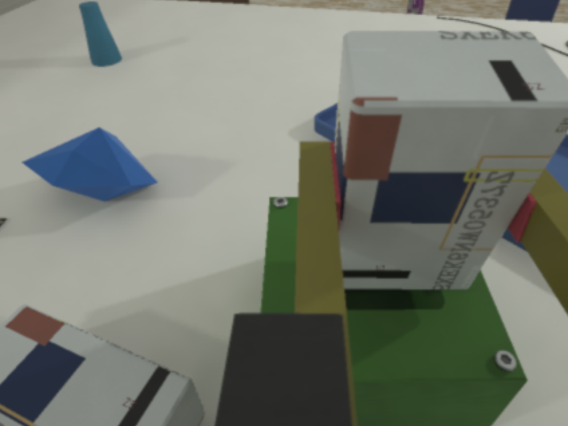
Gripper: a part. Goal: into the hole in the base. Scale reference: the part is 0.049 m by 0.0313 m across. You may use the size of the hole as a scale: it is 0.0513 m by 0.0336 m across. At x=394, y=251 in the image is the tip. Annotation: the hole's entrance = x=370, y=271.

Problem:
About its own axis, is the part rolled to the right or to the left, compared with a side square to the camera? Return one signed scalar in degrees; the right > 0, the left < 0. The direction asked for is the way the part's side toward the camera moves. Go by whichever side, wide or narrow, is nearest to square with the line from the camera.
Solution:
+22
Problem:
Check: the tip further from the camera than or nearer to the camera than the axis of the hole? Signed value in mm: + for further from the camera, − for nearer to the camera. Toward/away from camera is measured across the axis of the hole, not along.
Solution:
+3.4
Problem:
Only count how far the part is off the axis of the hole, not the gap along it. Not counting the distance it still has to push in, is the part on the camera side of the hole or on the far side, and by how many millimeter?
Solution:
On the far side, 3.4 mm.
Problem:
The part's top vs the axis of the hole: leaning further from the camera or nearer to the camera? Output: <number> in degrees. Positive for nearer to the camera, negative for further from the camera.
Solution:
+7
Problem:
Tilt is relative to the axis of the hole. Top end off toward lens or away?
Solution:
toward
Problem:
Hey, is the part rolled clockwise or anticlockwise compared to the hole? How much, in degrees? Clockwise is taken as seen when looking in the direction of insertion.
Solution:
1° clockwise
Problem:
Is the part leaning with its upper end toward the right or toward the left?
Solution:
Its upper end is leaning toward the right.
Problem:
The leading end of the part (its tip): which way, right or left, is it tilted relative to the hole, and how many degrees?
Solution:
Left, 2°
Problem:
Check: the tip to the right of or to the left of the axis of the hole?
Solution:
Right
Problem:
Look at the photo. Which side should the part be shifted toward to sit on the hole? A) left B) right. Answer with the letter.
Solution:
A
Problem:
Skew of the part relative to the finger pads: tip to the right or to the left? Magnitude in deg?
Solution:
0°
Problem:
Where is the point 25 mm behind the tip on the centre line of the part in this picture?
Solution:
x=406, y=211
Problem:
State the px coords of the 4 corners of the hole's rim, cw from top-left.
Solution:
x=304, y=239, x=425, y=238, x=447, y=309, x=305, y=310
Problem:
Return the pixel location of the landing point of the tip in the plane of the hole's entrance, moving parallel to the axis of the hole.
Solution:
x=390, y=269
